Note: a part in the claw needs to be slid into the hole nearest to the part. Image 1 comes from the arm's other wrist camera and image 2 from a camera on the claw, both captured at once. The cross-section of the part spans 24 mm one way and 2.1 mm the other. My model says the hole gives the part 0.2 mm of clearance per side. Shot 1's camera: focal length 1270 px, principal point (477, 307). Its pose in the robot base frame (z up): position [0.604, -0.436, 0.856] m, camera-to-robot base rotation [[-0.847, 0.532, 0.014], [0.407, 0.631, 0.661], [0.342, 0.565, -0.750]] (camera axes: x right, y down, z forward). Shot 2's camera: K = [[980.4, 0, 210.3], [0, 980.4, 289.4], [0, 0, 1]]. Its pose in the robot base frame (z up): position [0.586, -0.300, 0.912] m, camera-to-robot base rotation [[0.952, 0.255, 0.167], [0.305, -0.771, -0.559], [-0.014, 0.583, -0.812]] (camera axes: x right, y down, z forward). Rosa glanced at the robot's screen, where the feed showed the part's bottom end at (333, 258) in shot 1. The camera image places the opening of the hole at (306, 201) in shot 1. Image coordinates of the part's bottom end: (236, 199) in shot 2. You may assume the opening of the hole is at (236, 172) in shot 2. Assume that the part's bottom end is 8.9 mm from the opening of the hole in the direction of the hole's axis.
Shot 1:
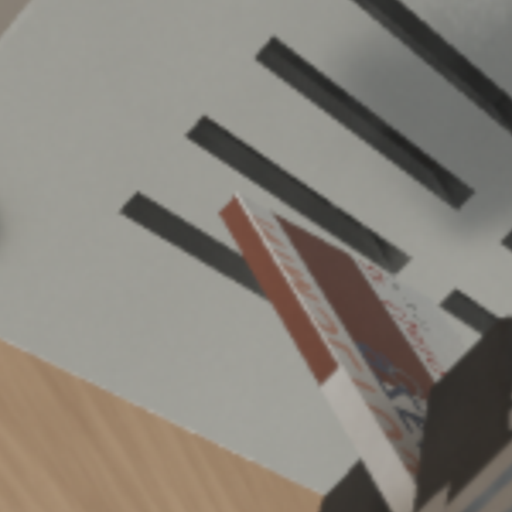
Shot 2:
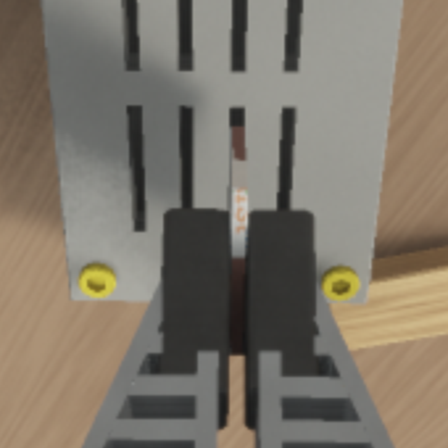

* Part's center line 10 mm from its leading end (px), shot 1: (387, 340)
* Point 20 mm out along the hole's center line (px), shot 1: (372, 339)
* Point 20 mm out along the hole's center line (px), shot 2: (236, 236)
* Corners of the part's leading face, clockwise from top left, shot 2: (231, 126), (244, 126), (241, 267), (228, 267)
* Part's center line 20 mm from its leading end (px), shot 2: (237, 243)
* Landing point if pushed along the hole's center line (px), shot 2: (236, 172)
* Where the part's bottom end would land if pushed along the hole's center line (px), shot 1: (306, 201)

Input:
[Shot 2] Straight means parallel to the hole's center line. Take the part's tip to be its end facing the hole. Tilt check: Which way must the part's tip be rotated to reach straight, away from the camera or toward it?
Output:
The tip must be rotated 12.0° toward the camera.

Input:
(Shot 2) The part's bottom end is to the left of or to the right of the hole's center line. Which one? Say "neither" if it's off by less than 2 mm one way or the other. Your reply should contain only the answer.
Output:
neither

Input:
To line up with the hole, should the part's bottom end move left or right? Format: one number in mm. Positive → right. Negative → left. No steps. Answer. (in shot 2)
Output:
0.0
